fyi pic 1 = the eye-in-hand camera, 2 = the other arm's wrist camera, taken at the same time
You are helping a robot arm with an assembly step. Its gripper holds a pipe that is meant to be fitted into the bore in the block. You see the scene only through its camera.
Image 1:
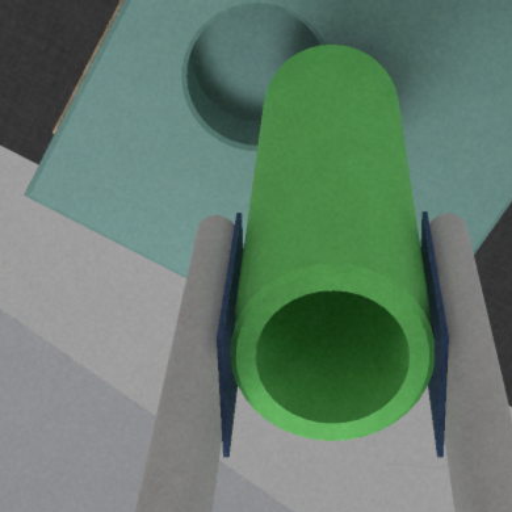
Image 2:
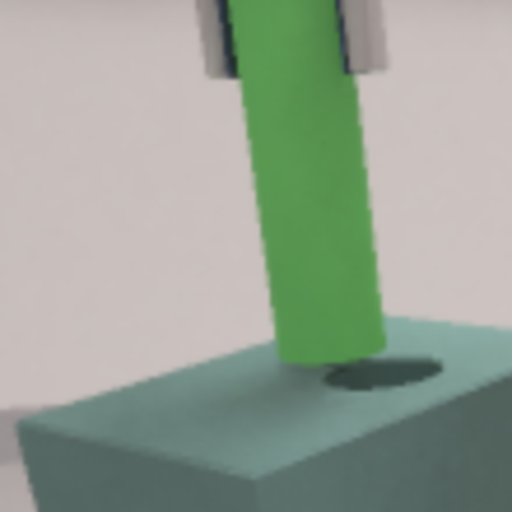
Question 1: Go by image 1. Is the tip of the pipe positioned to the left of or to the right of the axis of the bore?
Right

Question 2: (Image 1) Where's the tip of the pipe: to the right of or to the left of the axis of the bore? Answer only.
Right

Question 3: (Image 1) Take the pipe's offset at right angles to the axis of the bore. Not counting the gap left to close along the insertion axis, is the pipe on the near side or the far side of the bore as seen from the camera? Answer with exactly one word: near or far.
far

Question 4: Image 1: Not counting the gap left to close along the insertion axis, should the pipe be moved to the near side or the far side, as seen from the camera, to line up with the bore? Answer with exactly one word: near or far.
near

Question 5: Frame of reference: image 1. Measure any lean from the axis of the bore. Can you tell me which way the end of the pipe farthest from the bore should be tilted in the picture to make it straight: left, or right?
Right

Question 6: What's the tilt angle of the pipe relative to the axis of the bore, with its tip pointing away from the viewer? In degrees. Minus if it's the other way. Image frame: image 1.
-1

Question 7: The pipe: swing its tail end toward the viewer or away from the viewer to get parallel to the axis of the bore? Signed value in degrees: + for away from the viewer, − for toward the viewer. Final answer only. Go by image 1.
-1

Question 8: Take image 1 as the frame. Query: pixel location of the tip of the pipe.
(331, 111)

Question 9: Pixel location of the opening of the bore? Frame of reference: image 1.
(257, 79)

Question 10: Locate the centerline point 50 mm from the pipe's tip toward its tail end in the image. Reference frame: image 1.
(331, 248)

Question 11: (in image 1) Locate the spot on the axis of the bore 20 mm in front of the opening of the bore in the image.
(254, 119)

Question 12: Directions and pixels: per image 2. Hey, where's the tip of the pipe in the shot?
(332, 351)

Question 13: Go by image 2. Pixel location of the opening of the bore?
(385, 372)

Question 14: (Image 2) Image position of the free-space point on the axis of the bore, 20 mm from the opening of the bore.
(370, 272)

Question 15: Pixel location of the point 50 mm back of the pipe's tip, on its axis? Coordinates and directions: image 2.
(300, 92)

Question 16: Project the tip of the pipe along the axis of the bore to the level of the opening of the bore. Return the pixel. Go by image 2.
(335, 369)

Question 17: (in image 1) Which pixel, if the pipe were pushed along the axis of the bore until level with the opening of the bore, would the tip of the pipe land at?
(330, 103)

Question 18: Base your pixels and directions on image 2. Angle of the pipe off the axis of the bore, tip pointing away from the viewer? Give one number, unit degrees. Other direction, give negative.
-1
